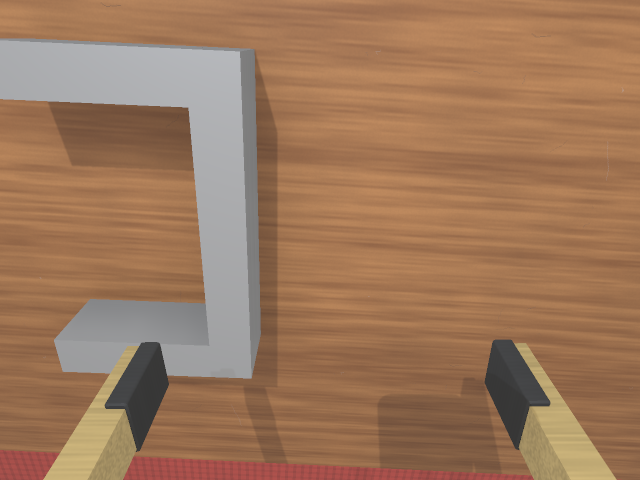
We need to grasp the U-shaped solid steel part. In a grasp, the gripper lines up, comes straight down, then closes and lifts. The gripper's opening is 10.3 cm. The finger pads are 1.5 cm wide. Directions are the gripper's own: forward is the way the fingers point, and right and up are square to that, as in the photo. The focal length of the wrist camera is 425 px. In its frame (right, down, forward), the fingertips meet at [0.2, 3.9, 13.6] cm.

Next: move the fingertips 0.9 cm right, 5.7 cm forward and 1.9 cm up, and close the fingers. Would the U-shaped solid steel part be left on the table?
Yes.

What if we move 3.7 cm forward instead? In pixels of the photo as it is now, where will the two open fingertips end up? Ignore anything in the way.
[196, 298] and [454, 296]

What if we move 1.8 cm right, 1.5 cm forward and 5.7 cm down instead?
[245, 445] and [497, 443]
